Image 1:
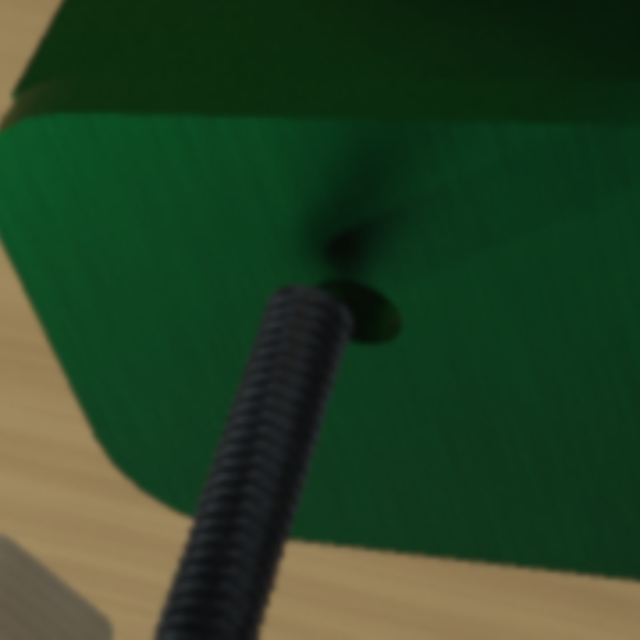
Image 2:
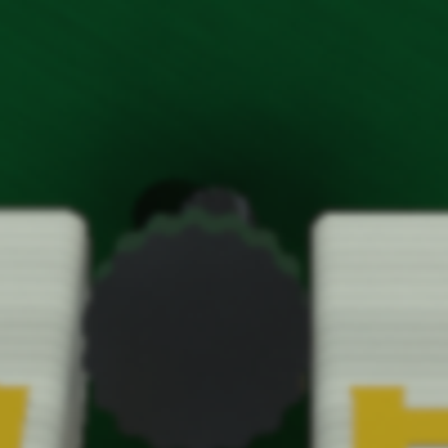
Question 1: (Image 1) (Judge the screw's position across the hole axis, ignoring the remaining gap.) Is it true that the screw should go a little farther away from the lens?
Yes
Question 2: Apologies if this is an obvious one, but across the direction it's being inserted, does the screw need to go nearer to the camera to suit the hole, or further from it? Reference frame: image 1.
further
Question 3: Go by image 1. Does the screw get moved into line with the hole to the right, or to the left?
right
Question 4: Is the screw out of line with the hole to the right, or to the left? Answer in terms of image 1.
left
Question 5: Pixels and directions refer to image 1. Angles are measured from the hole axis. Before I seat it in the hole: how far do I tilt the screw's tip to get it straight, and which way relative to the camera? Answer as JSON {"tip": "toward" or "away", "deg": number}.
{"tip": "toward", "deg": 1.8}
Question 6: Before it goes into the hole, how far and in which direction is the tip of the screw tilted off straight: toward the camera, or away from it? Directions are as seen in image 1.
1.8° away from the camera
